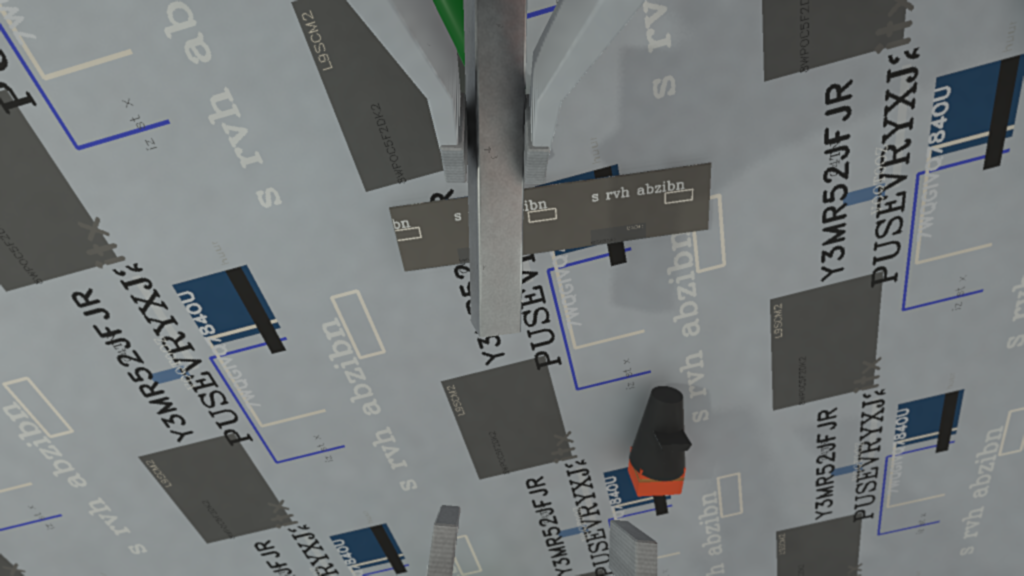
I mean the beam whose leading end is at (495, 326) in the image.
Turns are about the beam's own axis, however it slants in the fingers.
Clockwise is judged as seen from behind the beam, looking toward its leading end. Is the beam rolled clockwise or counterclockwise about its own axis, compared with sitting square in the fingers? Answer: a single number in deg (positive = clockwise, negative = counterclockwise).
-16

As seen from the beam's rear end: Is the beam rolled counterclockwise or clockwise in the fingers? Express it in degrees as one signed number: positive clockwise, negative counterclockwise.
-16
